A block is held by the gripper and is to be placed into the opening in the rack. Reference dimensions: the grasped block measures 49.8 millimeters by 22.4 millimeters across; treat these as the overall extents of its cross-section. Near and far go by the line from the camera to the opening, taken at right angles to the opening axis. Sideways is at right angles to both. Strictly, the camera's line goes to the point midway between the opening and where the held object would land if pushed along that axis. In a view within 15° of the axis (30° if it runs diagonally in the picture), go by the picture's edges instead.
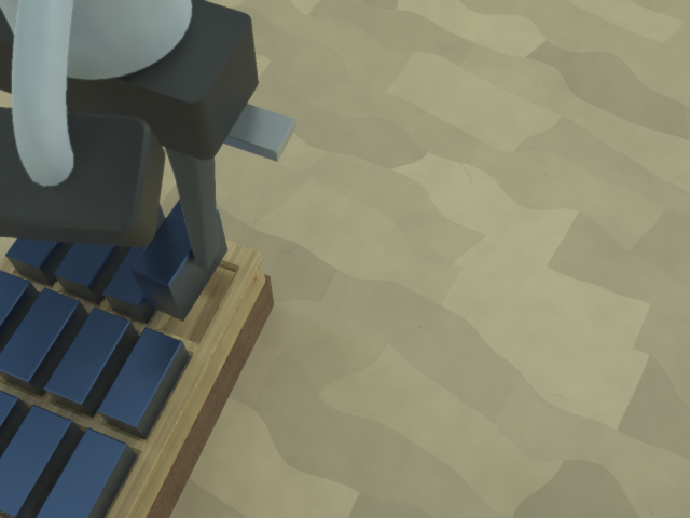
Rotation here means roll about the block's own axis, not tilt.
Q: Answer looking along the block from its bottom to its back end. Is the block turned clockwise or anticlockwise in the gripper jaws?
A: Anticlockwise

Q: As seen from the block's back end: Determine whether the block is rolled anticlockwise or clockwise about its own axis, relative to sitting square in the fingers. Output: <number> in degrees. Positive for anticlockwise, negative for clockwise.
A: -3
